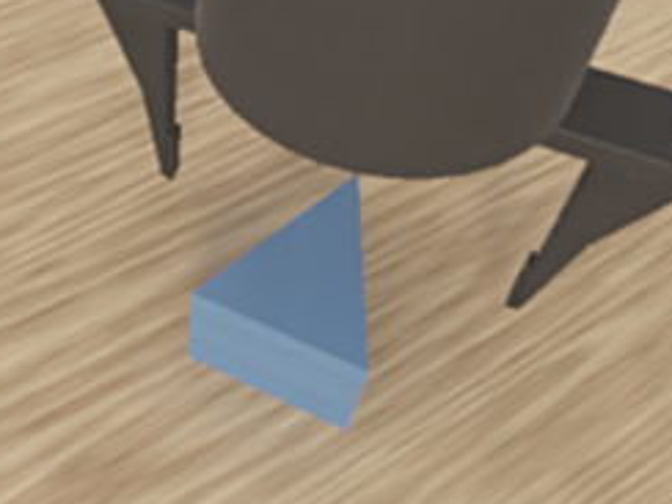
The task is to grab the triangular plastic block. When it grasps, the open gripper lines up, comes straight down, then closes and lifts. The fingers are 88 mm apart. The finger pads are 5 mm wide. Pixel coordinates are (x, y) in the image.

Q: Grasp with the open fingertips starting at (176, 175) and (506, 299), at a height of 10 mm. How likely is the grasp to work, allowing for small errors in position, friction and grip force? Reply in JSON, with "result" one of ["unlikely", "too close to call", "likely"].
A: {"result": "likely"}
